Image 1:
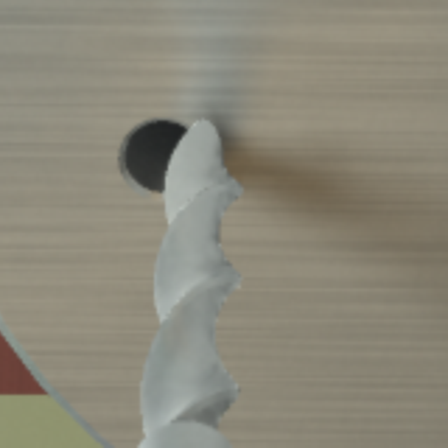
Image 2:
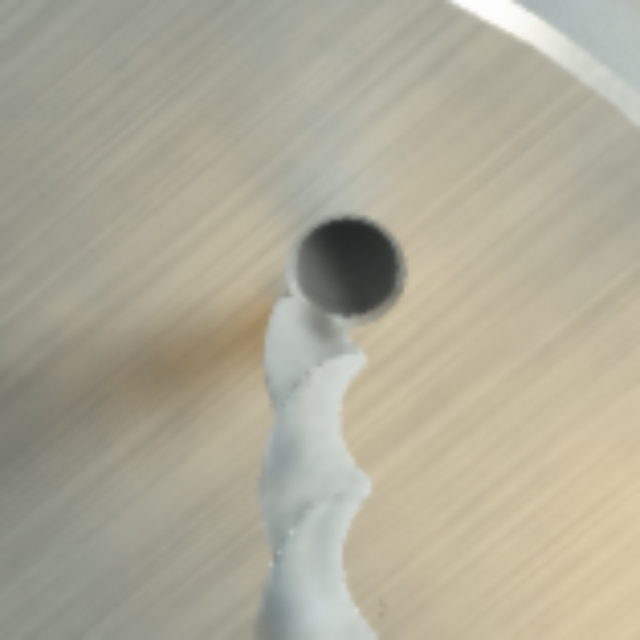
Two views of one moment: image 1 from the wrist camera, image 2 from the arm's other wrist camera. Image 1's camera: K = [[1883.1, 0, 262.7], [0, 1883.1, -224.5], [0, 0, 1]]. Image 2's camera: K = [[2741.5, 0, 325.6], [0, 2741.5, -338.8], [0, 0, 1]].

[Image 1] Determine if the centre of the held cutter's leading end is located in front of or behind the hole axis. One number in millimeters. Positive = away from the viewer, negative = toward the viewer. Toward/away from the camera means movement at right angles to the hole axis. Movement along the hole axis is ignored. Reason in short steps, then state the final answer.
Image 1: leading end at (206, 154), hole at (163, 159)
Image 2: leading end at (314, 331), hole at (346, 271)
Let g be the gap along the axis, d the offset away from image 1's camera, and s the offset to the right in image 1
s ≈ 2.7 mm
In image 1 it looks -0.6 mm out along the axis: 0.41 g + 0.91 d - 0.02 s = -0.6
In image 2 it looks 2.8 mm out along the axis: 0.39 g - 0.74 d + 0.54 s = 2.8
Solving: g = 1.2 mm, d = -1.2 mm
Final answer: -1.2
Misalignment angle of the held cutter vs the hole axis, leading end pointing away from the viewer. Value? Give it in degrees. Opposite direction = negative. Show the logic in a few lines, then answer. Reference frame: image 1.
If it were straight, the held cutter would be seen about 24° from end-on
It's seen about 22° from end-on
Its rear end leans 24 - 22 = 2° toward the viewer, so its leading end points away from the viewer
Final answer: 2
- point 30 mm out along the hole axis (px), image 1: (130, 416)
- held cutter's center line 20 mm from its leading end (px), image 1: (196, 301)
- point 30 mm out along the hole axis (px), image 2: (346, 597)
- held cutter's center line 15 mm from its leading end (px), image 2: (315, 490)
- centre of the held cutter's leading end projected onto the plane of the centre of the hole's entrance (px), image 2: (315, 321)
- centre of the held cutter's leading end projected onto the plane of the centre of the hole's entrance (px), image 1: (206, 146)
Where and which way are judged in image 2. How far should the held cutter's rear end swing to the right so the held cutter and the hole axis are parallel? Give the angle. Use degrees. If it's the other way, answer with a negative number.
-1
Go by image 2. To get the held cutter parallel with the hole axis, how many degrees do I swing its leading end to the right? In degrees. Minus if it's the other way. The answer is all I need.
1
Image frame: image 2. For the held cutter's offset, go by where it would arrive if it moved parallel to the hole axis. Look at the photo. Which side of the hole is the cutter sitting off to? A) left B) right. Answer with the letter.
A
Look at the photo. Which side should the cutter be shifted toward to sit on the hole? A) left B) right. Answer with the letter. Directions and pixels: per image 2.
B
